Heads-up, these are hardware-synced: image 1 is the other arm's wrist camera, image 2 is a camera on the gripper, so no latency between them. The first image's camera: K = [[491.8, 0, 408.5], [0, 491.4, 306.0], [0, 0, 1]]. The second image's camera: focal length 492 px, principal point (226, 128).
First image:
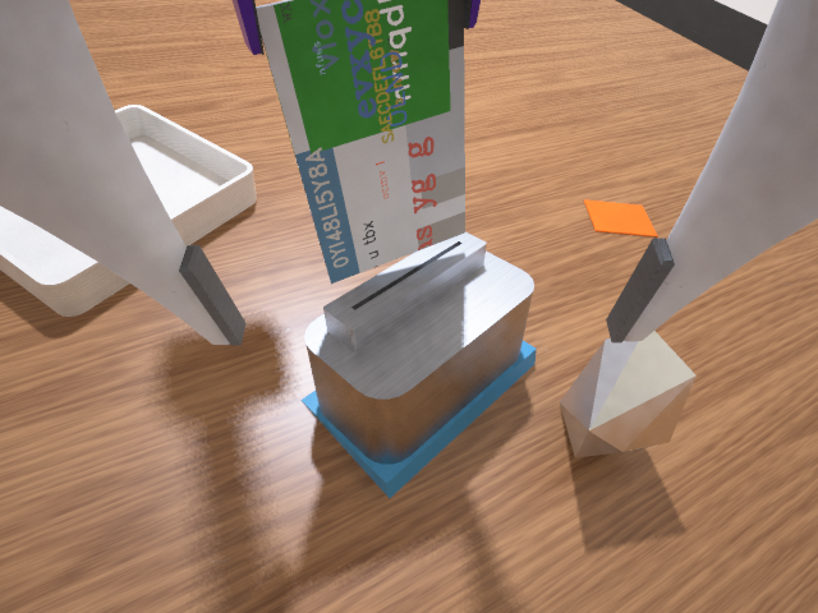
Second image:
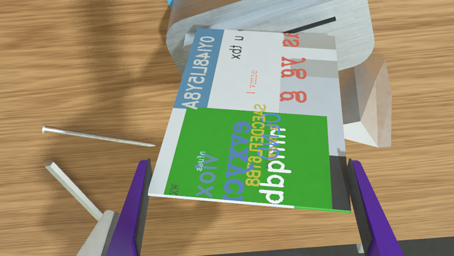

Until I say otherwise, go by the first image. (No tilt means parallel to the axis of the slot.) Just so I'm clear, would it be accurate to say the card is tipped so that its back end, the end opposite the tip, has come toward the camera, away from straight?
Yes
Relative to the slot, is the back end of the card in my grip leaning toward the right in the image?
No
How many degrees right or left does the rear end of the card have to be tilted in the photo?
5° right.
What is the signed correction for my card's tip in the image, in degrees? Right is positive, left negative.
-5°
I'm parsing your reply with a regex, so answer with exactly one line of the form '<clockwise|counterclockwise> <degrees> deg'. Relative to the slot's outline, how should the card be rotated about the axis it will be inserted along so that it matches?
counterclockwise 19 deg
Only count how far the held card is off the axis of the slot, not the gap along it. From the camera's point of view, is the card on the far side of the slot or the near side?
The far side
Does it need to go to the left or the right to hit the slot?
right
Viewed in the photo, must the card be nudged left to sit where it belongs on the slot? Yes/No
No
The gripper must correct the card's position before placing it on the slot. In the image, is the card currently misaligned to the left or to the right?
To the left
